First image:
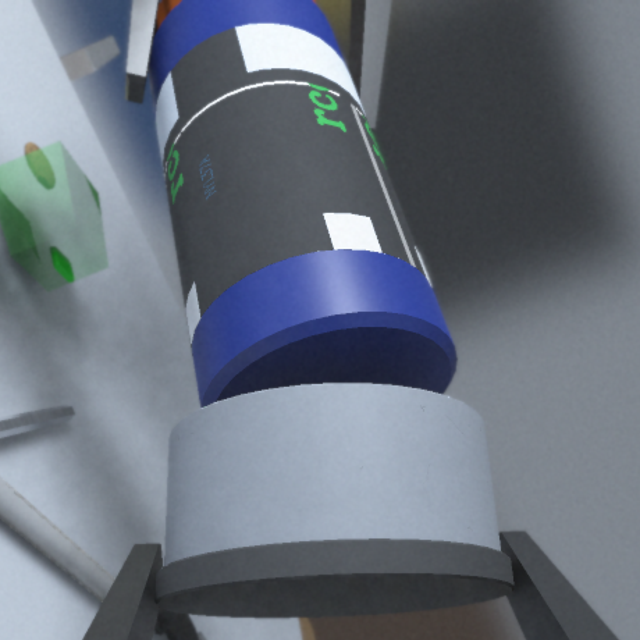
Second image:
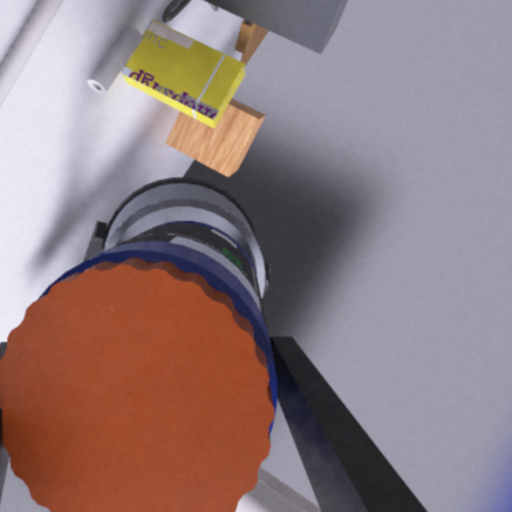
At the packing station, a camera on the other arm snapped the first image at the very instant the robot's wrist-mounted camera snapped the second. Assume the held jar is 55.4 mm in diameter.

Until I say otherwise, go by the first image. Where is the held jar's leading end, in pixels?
(333, 402)

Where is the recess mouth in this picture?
(326, 440)

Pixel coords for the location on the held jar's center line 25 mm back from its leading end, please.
(308, 310)

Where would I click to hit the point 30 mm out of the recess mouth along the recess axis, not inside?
(320, 313)

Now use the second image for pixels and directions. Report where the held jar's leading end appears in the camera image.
(185, 292)

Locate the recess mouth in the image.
(181, 278)

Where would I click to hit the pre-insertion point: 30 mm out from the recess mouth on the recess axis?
(184, 309)

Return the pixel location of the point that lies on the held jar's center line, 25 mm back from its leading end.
(179, 304)

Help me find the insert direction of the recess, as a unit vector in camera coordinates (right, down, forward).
[0.06, -0.23, 0.97]

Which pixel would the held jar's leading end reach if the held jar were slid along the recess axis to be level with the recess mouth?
(184, 284)

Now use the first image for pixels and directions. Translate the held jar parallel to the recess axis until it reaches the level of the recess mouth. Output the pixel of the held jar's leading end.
(335, 437)

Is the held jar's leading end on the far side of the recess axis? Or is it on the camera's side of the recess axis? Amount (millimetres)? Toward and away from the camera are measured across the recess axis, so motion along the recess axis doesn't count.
Camera's side, 2.0 mm

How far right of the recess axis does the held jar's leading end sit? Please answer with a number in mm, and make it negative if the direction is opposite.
1.9

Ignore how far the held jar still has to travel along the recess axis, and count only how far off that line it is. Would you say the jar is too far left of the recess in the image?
No

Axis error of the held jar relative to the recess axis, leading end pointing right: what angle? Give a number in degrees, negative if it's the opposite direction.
10

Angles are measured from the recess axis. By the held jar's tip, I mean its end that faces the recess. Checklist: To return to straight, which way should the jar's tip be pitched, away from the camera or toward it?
The tip should be pitched 10° away from the camera.

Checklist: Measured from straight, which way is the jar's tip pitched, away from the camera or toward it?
The tip is pitched 10° toward the camera.

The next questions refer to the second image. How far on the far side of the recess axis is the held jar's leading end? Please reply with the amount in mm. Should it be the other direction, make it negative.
2.6
